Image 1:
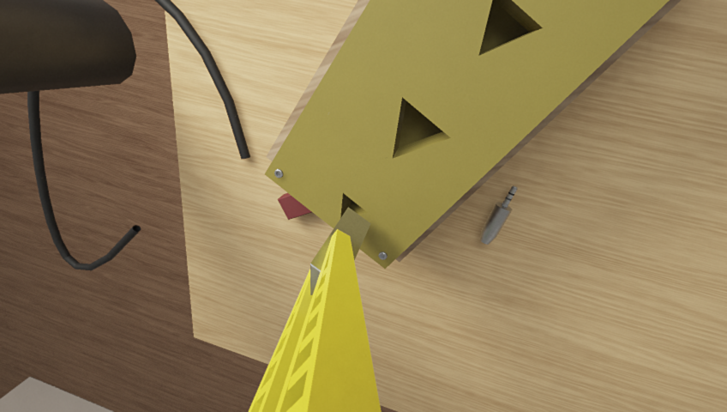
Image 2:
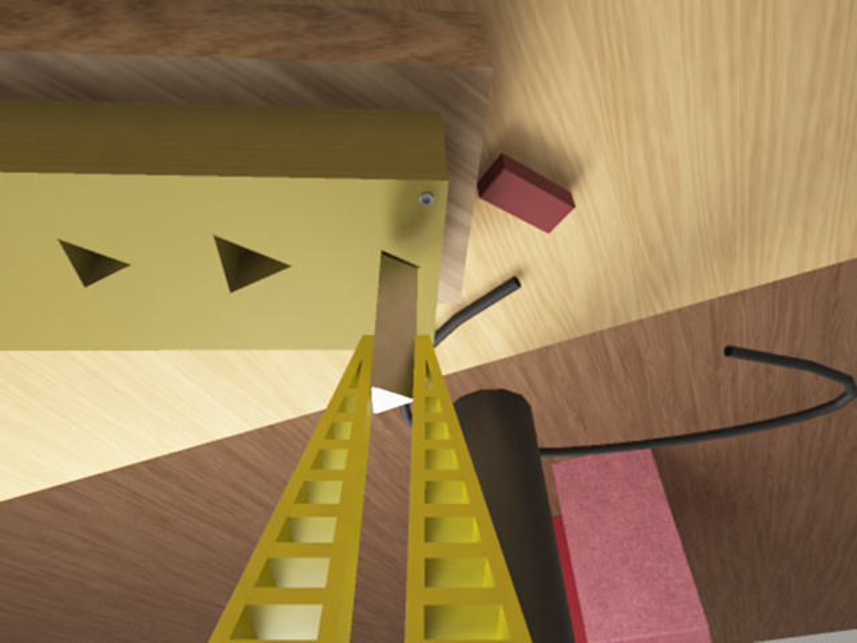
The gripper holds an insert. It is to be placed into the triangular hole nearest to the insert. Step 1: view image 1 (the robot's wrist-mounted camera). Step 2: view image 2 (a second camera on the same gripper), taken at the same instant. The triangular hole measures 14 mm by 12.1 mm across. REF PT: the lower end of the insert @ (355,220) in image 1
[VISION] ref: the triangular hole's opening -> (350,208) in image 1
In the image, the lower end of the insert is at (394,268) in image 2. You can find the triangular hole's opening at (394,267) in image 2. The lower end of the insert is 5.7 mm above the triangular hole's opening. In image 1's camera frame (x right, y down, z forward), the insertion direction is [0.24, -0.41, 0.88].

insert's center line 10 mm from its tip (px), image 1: (349,231)
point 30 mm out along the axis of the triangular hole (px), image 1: (327,242)
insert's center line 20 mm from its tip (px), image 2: (391,320)
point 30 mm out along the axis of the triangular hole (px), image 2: (394,344)
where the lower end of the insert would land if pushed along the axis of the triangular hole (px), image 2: (393,255)
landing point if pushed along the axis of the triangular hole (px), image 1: (358,215)
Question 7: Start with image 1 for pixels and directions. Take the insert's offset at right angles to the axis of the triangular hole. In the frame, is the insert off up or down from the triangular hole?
down
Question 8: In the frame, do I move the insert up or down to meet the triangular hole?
up
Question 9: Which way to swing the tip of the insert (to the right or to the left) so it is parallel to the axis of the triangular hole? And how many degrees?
right, 1.5 deg
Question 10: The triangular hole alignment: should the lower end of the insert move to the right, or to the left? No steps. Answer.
left
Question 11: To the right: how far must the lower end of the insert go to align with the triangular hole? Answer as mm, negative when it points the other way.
-3.9
